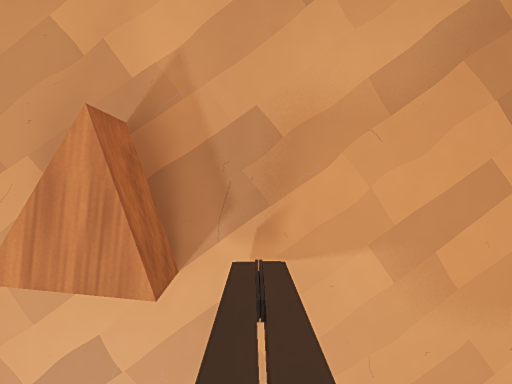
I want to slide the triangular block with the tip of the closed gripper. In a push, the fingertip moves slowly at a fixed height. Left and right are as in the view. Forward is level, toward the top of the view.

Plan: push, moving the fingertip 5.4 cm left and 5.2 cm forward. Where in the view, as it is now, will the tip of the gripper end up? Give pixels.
(78, 98)

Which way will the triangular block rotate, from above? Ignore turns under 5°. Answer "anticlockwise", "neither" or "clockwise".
anticlockwise

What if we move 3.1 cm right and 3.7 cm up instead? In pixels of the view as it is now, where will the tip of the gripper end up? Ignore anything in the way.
(413, 313)

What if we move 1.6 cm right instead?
(310, 269)
